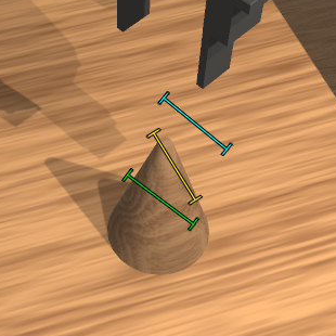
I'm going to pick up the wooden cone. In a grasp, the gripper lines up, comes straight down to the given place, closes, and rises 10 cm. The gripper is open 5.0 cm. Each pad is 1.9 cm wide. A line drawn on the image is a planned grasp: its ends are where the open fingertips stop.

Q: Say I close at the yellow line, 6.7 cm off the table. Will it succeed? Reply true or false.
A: true
